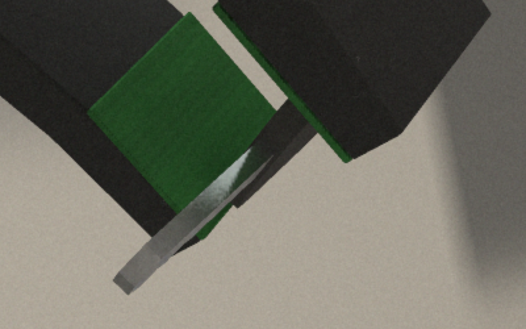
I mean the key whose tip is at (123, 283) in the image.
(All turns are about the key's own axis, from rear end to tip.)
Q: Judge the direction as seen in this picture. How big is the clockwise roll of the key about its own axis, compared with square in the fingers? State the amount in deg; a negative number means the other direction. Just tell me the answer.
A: -14
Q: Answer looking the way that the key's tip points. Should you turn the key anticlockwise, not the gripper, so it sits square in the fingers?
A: Yes
